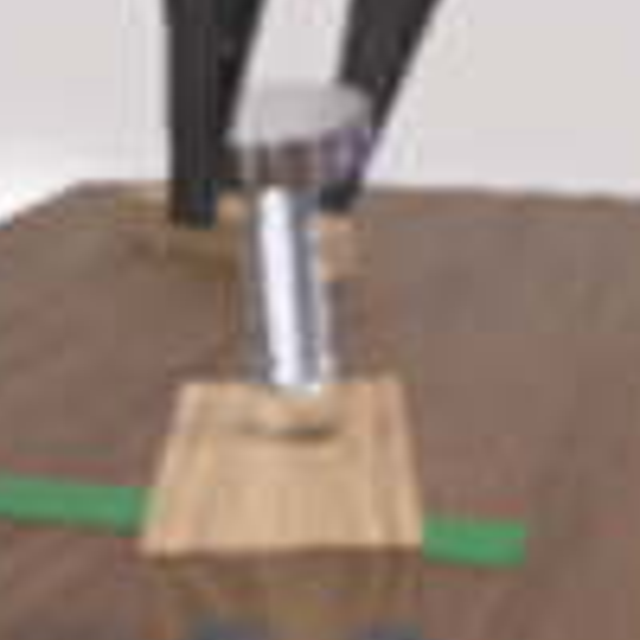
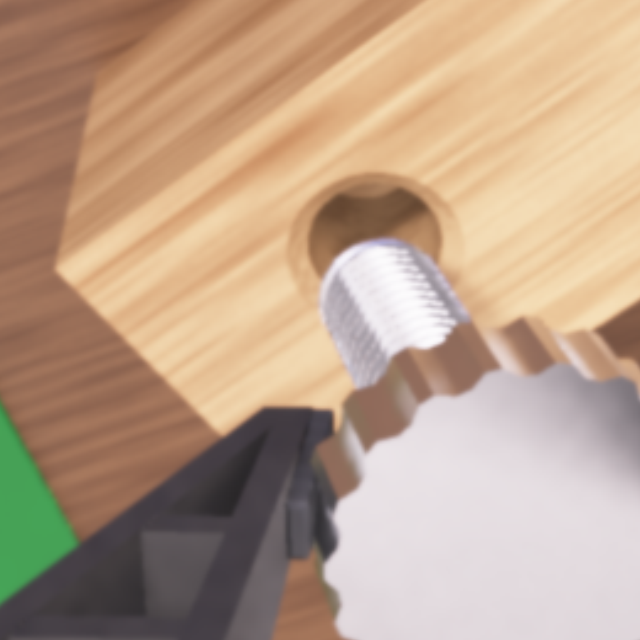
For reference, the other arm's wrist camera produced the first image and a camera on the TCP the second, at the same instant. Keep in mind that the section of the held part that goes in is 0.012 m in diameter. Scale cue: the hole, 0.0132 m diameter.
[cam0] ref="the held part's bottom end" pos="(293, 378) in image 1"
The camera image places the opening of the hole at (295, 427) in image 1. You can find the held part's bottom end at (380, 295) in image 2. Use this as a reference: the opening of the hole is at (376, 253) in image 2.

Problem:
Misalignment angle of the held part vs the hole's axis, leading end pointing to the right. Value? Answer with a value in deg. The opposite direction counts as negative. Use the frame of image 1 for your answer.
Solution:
2
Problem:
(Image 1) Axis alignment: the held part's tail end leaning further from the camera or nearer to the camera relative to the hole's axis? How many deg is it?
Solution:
11° nearer
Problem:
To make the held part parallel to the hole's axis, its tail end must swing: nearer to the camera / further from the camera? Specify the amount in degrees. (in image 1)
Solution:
11° further
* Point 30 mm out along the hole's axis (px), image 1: (288, 245)
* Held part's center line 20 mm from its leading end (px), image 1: (283, 265)
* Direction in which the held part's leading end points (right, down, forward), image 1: [0.07, 0.79, 0.61]
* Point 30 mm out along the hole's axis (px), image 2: (393, 422)
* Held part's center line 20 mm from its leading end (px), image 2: (434, 390)
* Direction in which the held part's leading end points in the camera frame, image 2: [-0.29, -0.46, 0.84]
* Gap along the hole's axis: 8.2 mm
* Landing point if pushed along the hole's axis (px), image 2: (376, 254)
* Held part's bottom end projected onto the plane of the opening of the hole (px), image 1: (295, 427)
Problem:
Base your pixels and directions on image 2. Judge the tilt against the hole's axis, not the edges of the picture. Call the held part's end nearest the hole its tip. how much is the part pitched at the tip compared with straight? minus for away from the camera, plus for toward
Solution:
-4°
